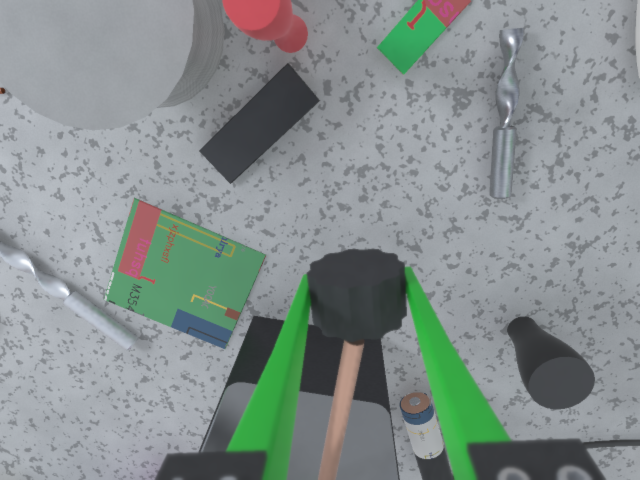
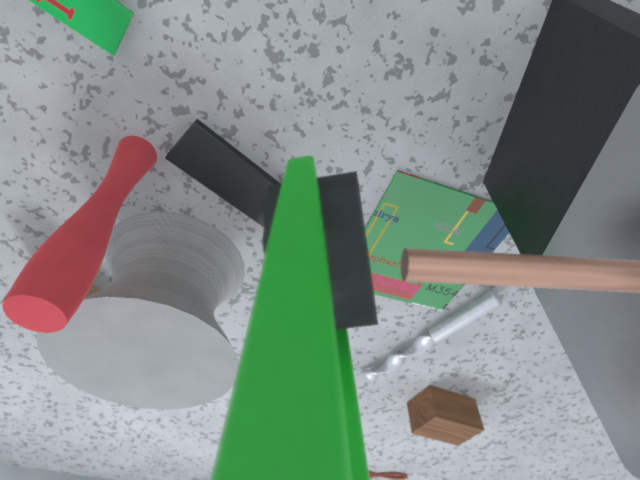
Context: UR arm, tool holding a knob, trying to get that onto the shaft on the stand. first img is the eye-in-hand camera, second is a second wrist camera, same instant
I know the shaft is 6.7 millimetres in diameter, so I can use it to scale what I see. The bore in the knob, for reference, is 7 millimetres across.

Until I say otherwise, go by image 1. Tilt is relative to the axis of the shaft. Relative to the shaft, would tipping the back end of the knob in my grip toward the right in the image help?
Yes
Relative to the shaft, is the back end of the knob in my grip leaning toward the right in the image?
No
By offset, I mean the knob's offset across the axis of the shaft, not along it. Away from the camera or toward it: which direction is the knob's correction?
Toward the camera.
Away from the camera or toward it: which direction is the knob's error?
Away from the camera.
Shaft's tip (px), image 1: x=354, y=339
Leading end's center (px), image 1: x=359, y=315
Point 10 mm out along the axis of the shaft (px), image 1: x=359, y=314
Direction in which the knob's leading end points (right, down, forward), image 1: [0.11, 0.94, 0.34]
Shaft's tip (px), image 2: x=404, y=264
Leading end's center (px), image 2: x=367, y=247
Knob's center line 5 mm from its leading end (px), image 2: x=343, y=250
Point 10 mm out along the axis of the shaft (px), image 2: x=355, y=262
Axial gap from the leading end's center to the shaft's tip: 7 mm
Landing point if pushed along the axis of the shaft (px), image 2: x=401, y=249
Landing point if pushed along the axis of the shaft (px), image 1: x=355, y=333
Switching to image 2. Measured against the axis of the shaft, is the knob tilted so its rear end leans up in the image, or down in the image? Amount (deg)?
11° down
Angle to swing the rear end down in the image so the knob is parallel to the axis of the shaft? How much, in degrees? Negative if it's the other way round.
-11
